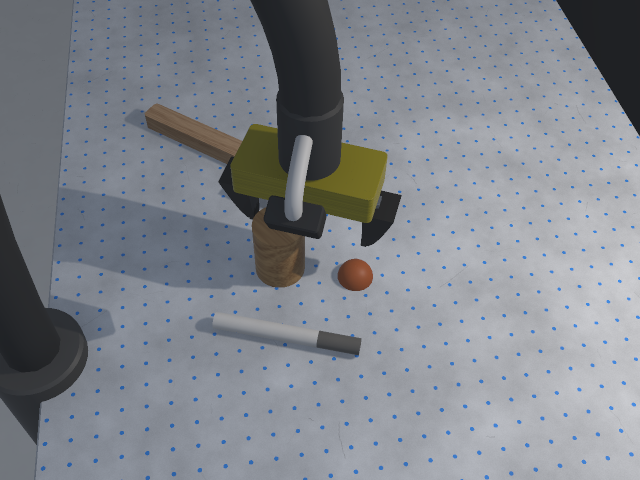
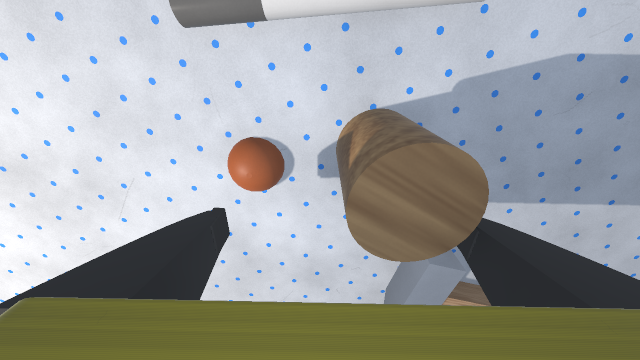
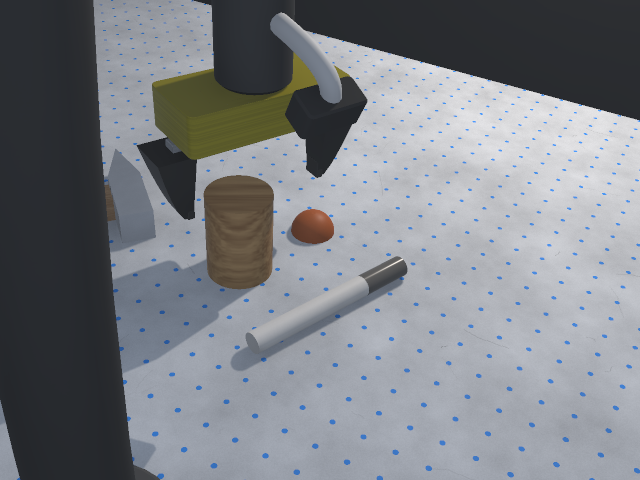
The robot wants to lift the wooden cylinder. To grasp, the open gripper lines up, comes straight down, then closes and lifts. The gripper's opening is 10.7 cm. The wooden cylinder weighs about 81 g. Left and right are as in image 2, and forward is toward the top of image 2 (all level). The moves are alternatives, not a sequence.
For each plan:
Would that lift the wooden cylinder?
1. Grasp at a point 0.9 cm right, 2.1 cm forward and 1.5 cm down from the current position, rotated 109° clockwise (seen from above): Yes.
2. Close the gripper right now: No.
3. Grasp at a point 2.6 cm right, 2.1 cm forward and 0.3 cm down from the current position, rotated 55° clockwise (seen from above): Yes.
